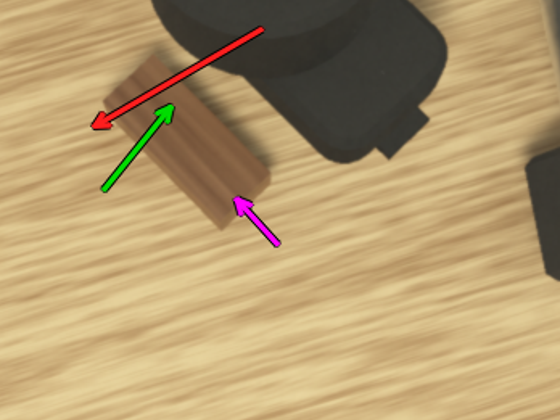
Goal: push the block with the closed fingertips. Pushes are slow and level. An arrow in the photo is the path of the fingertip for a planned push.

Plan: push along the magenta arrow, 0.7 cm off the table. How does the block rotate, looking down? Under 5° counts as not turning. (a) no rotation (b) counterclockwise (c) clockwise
a
